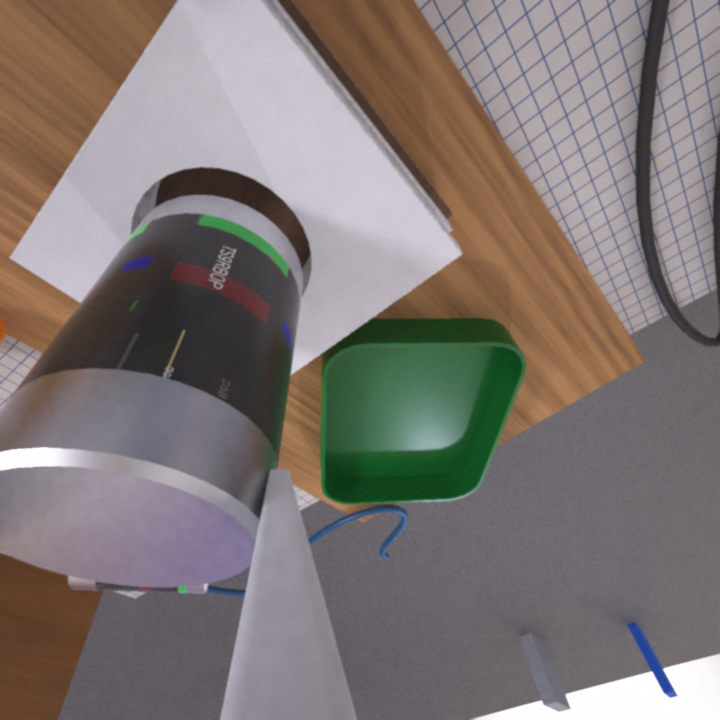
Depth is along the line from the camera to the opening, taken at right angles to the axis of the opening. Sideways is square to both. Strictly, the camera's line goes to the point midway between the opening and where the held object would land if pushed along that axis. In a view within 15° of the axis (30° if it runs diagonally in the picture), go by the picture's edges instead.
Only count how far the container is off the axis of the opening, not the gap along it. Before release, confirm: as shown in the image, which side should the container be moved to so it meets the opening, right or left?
Left

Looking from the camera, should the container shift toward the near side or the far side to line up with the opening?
Near side

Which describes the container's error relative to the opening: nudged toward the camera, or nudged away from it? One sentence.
It's nudged away from the camera.

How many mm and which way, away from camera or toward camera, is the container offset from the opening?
1.2 mm away from the camera.

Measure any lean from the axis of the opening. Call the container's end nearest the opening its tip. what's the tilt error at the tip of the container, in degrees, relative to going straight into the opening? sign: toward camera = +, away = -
+3°

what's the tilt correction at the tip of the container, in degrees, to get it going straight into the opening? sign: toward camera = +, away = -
-3°
